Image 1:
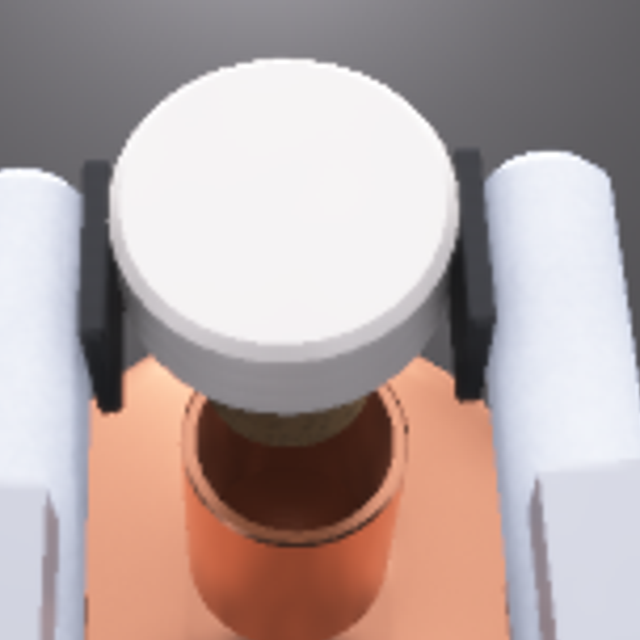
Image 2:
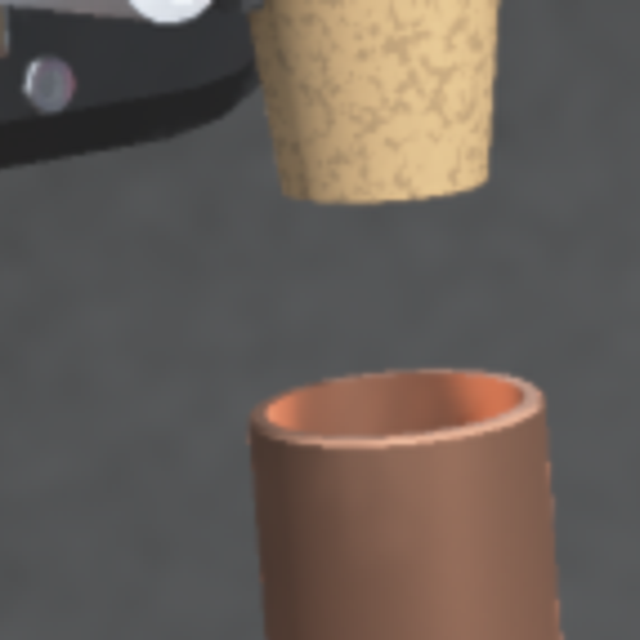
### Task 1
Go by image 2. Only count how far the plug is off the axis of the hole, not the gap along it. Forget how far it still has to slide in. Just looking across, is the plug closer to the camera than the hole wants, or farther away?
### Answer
farther away
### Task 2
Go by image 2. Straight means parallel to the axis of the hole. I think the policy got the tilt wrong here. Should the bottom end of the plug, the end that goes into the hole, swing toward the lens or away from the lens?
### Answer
away
